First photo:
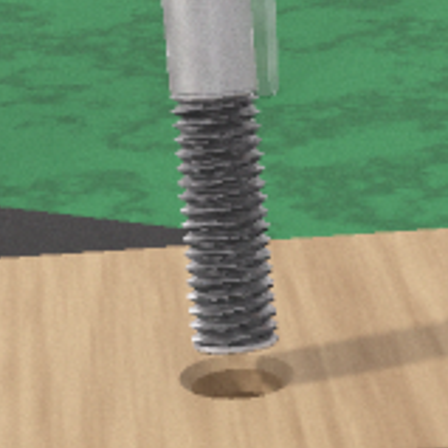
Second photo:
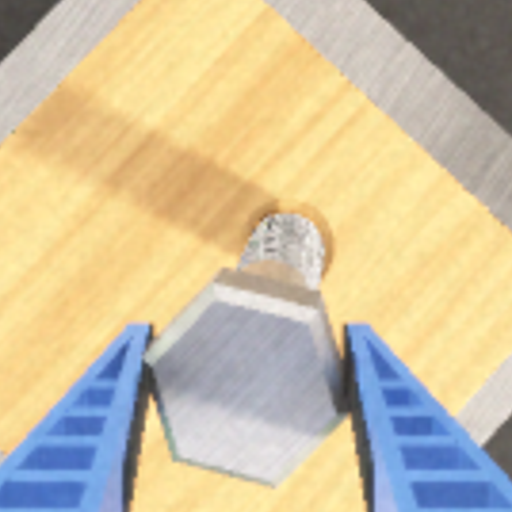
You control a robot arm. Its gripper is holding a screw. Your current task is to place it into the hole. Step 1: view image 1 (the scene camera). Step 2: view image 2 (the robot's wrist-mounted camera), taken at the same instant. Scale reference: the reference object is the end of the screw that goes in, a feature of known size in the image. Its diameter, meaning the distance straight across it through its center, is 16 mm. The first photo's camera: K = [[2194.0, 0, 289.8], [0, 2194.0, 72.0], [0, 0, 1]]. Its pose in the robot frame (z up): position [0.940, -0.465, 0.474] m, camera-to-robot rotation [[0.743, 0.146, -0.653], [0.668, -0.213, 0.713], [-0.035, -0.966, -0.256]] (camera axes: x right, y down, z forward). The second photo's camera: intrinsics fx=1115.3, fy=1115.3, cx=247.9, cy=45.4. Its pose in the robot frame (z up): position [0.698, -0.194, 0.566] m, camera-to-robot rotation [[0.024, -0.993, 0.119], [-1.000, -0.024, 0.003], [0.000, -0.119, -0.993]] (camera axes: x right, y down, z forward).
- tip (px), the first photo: [235, 345]
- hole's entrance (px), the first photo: [236, 376]
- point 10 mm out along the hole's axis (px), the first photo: [234, 323]
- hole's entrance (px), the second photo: [286, 246]
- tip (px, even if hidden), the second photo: [287, 248]
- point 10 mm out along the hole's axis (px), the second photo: [288, 249]
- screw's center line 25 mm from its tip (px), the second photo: [278, 276]
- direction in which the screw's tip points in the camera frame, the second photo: [0.10, -0.03, 0.99]
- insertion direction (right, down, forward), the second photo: [0.00, 0.12, 0.99]
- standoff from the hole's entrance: 5.8 mm
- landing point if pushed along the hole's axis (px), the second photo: [286, 246]
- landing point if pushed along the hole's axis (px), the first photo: [237, 375]
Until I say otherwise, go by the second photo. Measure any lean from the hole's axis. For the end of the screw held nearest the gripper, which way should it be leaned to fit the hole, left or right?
right
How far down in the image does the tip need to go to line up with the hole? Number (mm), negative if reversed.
-0.1
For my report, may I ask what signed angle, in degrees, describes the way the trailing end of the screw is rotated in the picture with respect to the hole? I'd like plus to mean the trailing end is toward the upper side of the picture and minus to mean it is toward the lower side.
-9°
